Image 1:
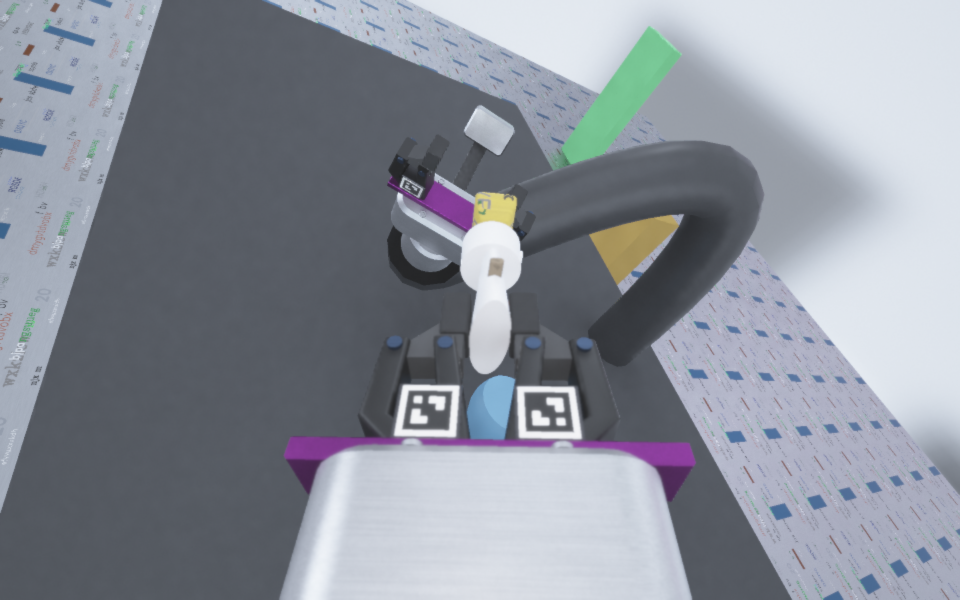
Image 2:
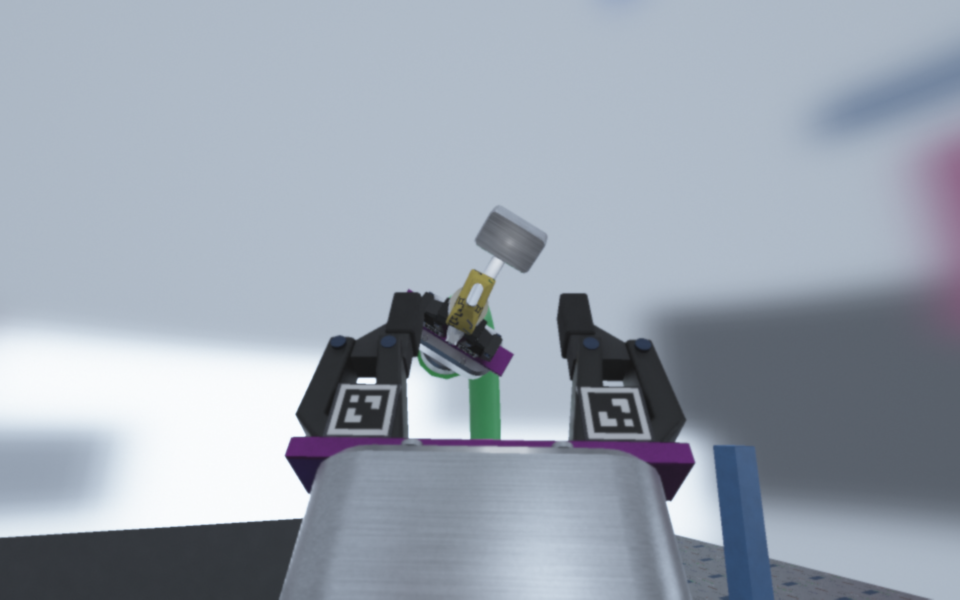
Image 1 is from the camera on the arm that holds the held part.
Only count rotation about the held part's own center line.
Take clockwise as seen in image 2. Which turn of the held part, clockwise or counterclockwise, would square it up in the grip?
Clockwise
